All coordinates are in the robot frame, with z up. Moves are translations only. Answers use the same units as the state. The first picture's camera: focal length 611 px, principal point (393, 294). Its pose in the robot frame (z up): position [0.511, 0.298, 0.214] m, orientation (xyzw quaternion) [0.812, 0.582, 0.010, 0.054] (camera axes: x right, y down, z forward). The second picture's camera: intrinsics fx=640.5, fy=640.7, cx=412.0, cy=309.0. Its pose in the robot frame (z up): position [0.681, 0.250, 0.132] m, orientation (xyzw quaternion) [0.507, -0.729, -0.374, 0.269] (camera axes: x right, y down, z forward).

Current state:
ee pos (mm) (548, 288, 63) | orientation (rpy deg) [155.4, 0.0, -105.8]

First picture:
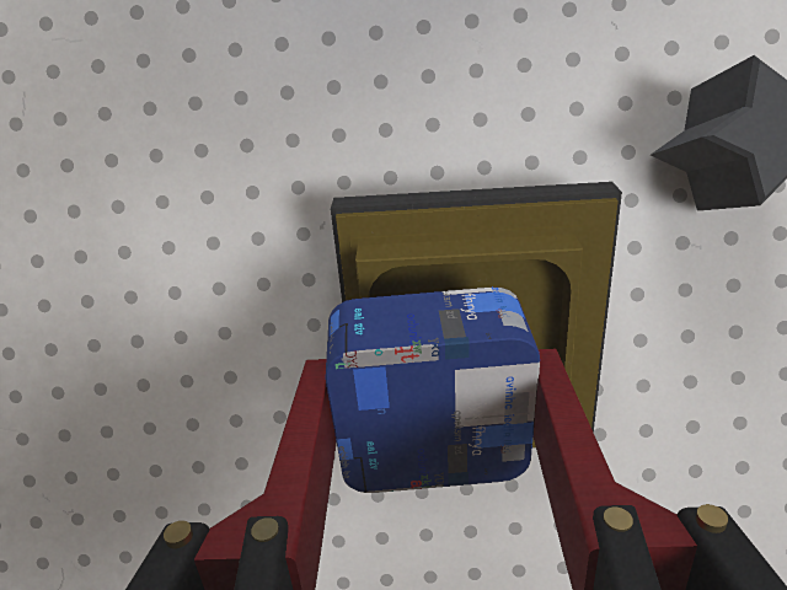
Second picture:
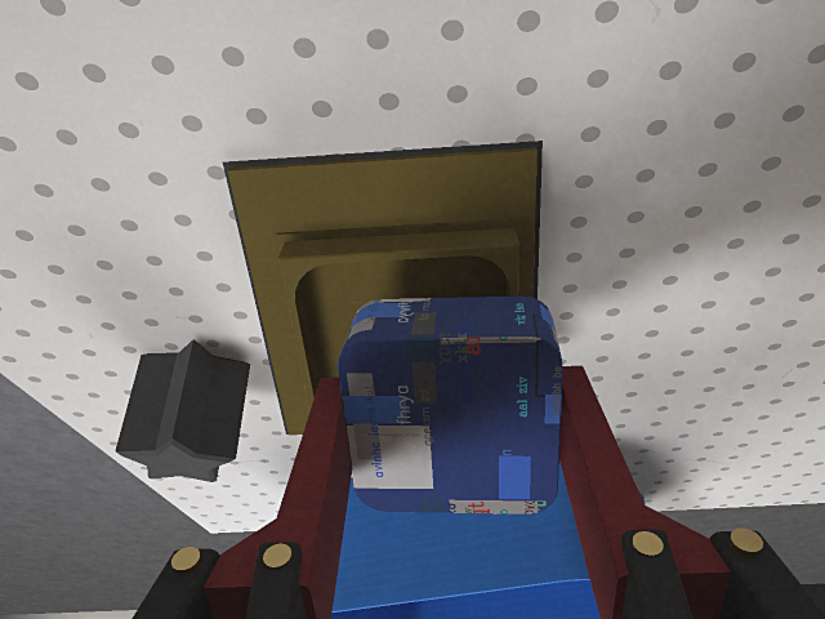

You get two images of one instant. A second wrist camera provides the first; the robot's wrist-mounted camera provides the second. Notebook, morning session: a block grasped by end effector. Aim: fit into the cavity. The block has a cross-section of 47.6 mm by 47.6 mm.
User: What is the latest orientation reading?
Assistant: [155.4, 0.0, -105.8]

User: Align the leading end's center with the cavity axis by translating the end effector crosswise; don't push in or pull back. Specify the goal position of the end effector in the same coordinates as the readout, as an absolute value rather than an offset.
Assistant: (554, 299, 62)
